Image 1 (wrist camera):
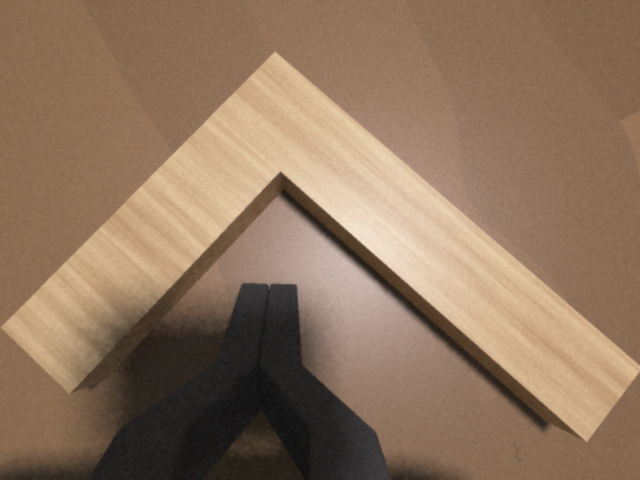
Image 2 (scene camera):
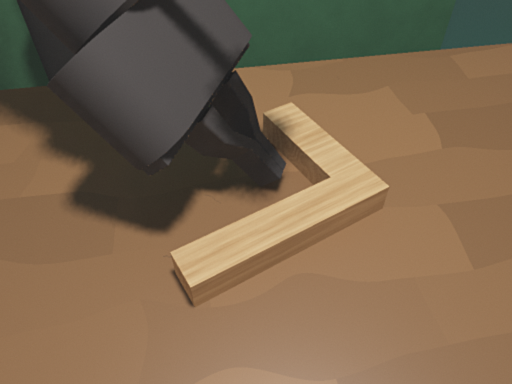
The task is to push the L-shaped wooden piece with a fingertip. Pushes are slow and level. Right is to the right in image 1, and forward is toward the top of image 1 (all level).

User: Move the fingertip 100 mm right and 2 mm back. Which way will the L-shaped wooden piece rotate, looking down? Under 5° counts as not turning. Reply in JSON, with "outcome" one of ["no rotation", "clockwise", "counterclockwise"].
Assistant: {"outcome": "counterclockwise"}
